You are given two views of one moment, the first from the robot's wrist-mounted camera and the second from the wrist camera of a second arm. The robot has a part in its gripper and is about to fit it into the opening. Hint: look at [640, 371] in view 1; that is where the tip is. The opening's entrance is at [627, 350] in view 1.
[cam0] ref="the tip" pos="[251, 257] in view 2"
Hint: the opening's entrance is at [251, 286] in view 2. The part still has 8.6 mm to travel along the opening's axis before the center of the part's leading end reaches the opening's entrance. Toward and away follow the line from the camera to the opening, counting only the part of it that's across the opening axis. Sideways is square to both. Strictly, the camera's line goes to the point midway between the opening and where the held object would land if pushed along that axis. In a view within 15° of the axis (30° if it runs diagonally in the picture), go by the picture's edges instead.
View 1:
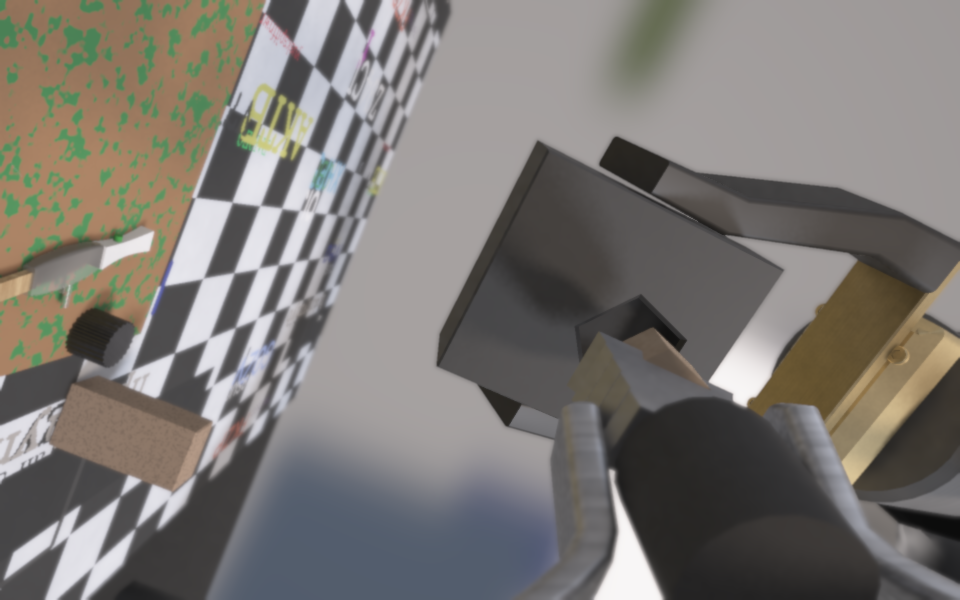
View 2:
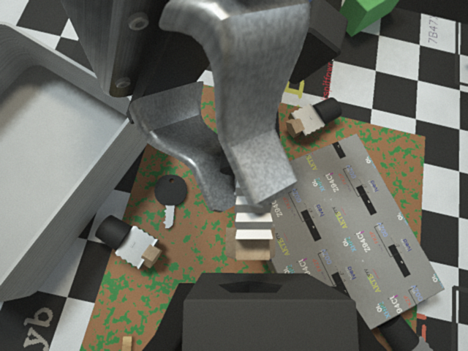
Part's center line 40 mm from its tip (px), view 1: [740, 540]
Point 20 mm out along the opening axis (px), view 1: [659, 405]
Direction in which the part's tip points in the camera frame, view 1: [-0.02, -0.34, 0.94]
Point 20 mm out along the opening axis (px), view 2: [250, 221]
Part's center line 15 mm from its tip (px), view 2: [250, 209]
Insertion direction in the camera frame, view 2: [0.00, 0.98, -0.17]
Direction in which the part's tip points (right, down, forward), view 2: [0.00, 0.99, -0.17]
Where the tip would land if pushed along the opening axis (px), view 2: [251, 286]
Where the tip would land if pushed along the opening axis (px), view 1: [627, 350]
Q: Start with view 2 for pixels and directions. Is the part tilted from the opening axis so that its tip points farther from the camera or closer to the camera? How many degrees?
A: 0°
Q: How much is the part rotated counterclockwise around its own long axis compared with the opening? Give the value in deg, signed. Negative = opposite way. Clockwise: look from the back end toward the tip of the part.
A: 0
